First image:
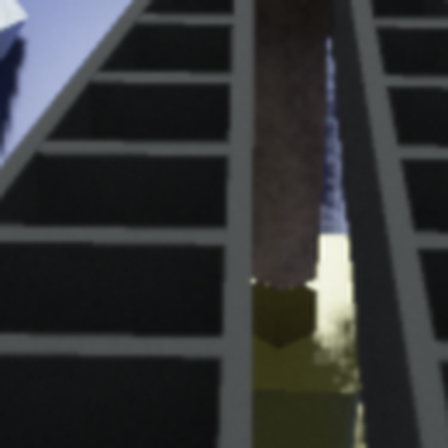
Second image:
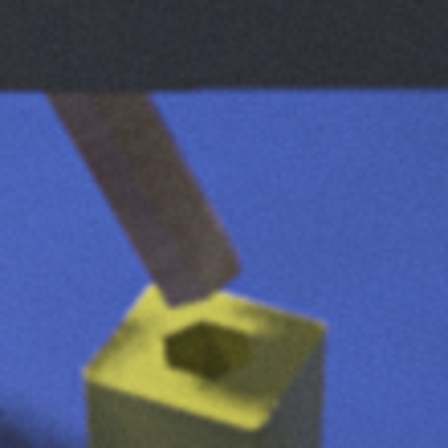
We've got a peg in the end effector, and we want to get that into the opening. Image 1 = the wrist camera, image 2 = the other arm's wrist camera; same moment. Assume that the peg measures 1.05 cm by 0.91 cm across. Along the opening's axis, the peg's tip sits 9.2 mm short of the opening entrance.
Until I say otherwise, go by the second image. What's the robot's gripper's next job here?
Tilt the peg's top 27° to the right and 15° toward the viewer, pivoting on its tip. Then push it straight in.
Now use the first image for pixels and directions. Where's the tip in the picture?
(280, 270)
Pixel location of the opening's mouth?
(279, 308)
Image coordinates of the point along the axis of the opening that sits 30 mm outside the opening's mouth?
(286, 169)
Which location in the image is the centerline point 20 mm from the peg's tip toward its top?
(286, 116)
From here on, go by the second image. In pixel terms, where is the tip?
(205, 284)
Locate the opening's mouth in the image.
(206, 349)
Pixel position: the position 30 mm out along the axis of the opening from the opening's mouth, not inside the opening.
(203, 119)
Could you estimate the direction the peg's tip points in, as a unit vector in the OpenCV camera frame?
[0.46, 0.76, 0.45]
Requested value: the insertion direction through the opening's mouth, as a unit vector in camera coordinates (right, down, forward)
[0.00, 0.71, 0.70]
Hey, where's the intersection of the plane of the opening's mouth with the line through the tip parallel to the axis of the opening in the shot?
(206, 350)
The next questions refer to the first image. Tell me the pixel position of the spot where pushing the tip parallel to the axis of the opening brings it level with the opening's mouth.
(278, 309)
